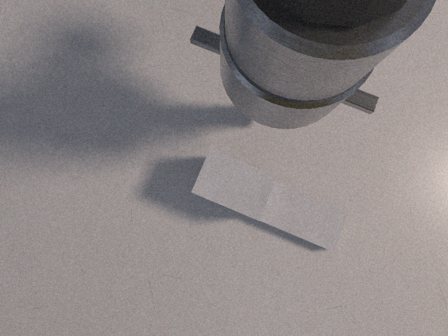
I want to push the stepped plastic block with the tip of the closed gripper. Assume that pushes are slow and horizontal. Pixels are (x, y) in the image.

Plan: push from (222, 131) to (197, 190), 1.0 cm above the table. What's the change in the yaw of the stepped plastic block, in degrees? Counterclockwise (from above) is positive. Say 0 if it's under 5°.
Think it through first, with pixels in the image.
In the image, it goes mostly down.
The center of mass is at (252, 194).
The push's line passes left of the center of mass.
Pushing down, left of the center of mass, turns it counterclockwise.
Answer: 33
